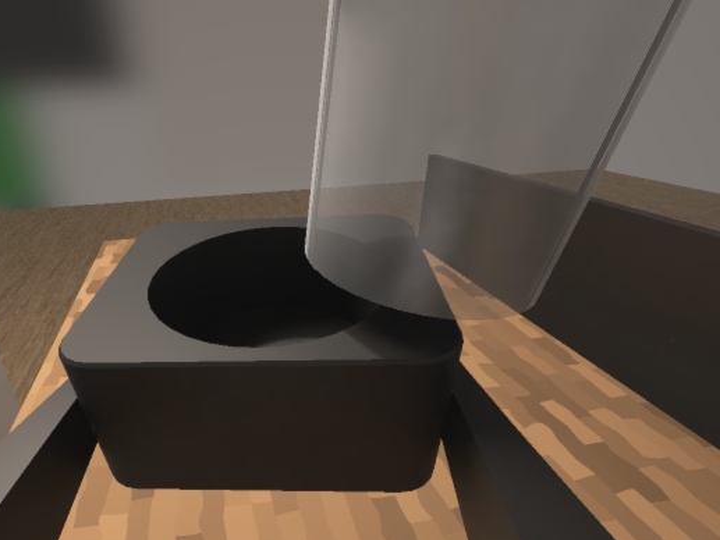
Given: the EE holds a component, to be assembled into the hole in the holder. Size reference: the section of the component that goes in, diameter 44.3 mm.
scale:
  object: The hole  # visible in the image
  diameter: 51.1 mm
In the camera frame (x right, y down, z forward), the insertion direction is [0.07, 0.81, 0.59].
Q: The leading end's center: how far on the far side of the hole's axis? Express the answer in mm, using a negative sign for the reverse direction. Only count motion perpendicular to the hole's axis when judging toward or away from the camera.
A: -1.4

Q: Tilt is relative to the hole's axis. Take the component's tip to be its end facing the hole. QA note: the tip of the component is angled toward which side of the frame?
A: Left

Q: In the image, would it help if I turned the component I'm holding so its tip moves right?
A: Yes

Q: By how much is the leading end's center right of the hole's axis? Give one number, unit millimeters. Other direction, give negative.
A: 30.0

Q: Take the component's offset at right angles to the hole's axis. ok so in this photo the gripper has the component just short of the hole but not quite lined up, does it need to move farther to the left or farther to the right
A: farther to the left

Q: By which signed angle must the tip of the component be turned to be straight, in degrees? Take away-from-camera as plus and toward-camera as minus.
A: +4°
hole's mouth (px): (268, 274)
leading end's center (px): (416, 261)
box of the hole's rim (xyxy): [148, 226, 391, 347]
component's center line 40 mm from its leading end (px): (488, 11)
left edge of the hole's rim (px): (154, 273)
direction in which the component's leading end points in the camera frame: [-0.09, 0.83, 0.54]
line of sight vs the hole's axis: 62 degrees
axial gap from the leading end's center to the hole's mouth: 3.8 mm
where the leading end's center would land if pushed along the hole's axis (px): (414, 278)
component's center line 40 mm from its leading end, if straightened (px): (450, 10)
